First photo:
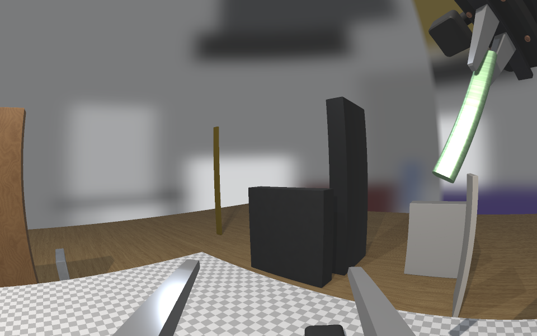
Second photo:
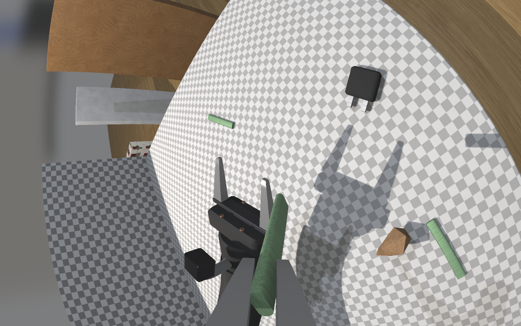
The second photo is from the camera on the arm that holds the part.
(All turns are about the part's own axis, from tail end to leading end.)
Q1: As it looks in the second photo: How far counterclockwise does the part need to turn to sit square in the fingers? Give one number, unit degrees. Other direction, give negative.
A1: -28

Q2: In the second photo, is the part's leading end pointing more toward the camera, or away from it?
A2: Away

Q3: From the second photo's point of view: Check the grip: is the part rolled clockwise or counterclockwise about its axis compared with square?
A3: Counterclockwise

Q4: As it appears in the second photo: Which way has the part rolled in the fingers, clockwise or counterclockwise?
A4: Counterclockwise
